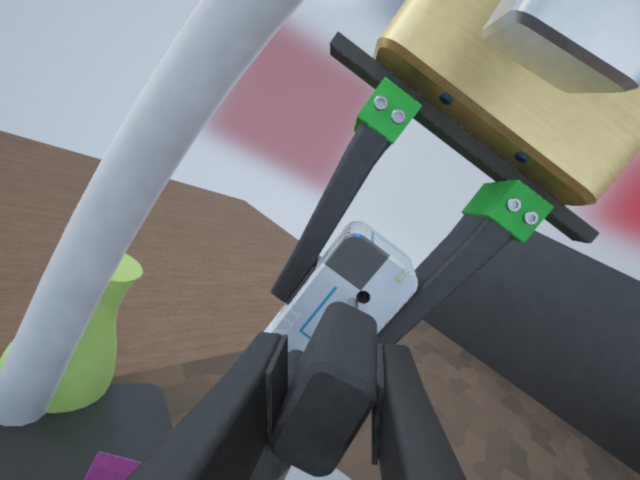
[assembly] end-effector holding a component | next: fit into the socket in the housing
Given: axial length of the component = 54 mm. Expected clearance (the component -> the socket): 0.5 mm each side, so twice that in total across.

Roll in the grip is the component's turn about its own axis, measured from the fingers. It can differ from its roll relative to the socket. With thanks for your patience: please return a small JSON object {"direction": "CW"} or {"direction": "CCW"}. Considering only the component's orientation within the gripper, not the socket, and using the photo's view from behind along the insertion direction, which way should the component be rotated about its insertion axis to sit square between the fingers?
{"direction": "CCW"}

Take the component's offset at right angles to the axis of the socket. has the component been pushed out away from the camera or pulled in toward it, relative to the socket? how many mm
pushed out away from the camera, 2.4 mm

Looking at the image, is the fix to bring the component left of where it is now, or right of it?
The fix is to bring it right.

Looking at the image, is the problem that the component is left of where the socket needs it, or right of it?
It's left of it.

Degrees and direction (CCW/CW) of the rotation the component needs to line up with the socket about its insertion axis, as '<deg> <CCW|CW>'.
11 CW
